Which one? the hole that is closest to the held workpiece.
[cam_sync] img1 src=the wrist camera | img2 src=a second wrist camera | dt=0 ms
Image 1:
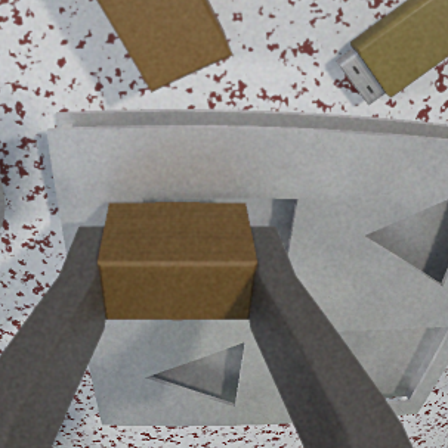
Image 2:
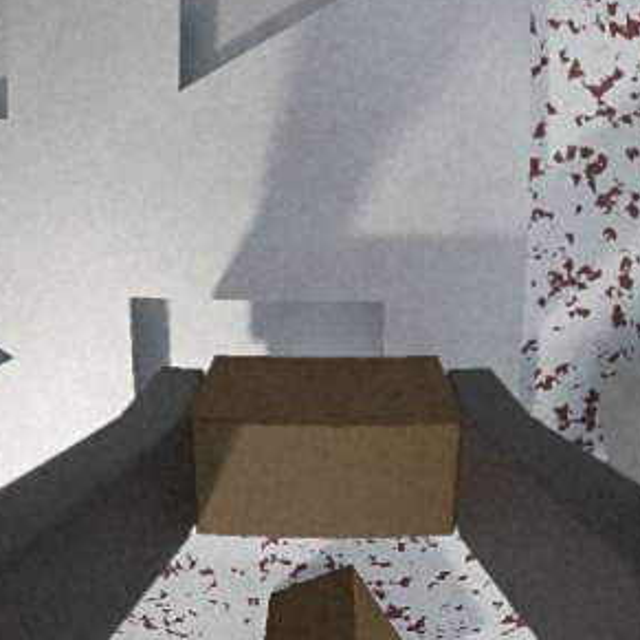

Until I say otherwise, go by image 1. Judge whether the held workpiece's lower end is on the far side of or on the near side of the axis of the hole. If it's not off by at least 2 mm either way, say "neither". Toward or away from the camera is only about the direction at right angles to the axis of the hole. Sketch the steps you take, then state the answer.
Image 1: leading end at (177,229), hole at (218,235)
Image 2: leading end at (325,408), hole at (255,373)
Let g be the gap along the axis, d the offset away from image 1's camera, and s the offset to the right in image 1
s ≈ -13.0 mm
In image 1 it looks -3.1 mm out along the axis: 0.61 g + 0.79 d + 0.05 s = -3.1
In image 2 it looks 3.3 mm out along the axis: 0.38 g - 0.88 d + 0.29 s = 3.3
Solving: g = 4.1 mm, d = -6.3 mm
Answer: Near side
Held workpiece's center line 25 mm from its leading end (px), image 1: (177,284)
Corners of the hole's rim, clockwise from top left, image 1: (142,197), (297,199), (285,269), (146,269)
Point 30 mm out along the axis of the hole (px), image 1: (225,300)
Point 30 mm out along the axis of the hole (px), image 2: (237,443)
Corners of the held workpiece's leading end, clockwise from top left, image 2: (219,356), (432,357), (427,453), (223,452)
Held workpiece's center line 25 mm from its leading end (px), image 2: (325,472)
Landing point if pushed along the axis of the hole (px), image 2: (325,399)
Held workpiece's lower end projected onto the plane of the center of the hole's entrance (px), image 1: (177,222)
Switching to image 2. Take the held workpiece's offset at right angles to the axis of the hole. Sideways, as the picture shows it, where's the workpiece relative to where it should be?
Too far right
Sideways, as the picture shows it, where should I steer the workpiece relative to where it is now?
Further left
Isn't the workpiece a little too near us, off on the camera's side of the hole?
No
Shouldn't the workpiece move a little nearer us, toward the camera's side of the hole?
Yes
